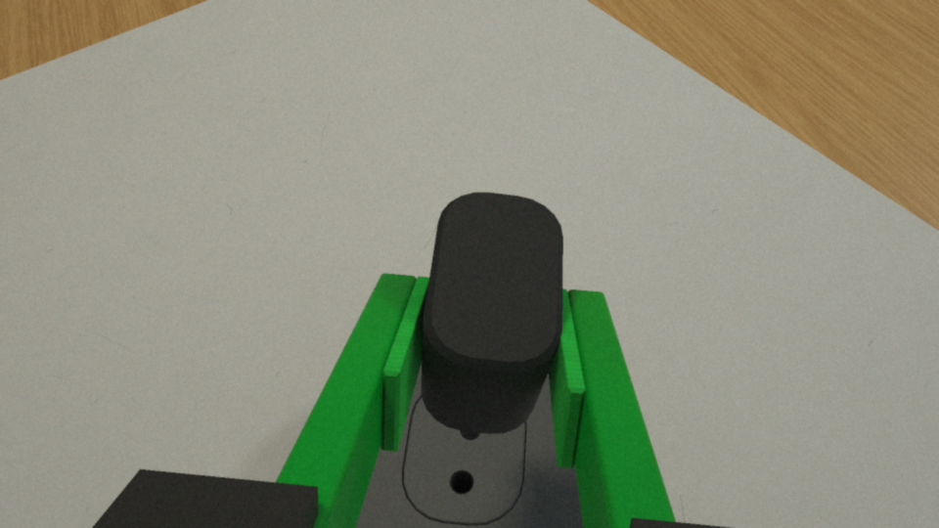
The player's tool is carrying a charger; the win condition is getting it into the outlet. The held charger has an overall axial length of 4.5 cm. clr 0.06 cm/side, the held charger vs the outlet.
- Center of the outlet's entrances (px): (465, 446)
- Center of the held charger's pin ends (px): (474, 388)
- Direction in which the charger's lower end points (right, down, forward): [-0.08, 0.57, 0.82]
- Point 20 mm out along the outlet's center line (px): (462, 417)
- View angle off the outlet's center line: 20°
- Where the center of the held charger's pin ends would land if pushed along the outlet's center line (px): (478, 456)
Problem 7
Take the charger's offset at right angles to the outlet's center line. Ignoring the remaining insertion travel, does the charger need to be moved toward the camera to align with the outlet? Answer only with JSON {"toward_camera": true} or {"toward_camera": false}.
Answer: {"toward_camera": false}
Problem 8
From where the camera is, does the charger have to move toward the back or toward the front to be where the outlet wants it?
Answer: back
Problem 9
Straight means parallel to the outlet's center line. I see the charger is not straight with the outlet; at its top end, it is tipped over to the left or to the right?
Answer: It is tipped to the right.
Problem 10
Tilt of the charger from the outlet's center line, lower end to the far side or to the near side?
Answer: Far side
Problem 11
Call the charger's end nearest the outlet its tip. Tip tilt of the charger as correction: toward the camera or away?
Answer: As correction, the tip should be tilted 2° toward the camera.
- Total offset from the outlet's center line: 4.5 mm
